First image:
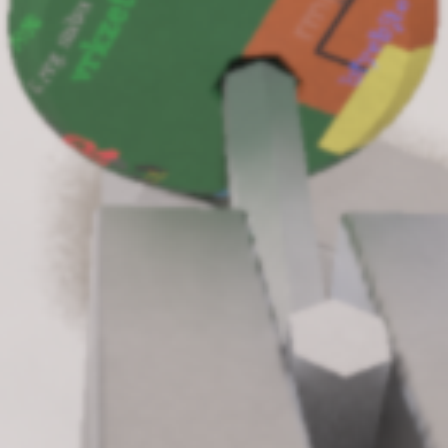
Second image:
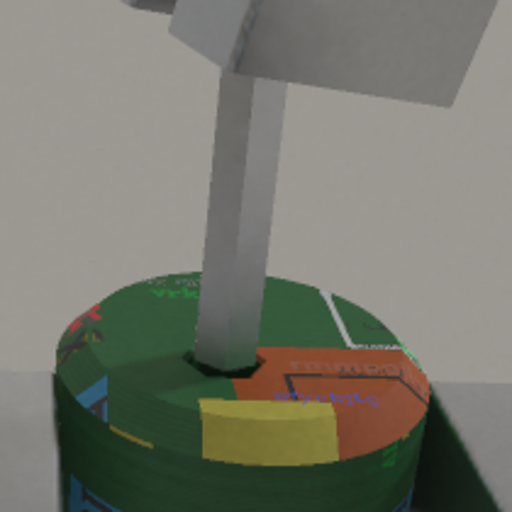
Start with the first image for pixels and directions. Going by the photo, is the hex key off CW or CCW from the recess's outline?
It's off 21° CCW.
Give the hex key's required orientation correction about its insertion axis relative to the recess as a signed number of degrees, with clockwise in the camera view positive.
21°
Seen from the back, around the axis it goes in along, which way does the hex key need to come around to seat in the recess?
Clockwise
